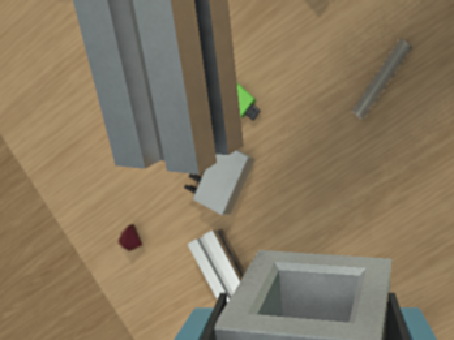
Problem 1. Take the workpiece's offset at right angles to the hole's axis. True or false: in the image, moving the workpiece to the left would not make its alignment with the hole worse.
False

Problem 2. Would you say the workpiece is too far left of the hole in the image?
Yes

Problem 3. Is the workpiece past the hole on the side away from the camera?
Yes

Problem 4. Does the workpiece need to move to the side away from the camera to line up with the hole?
No
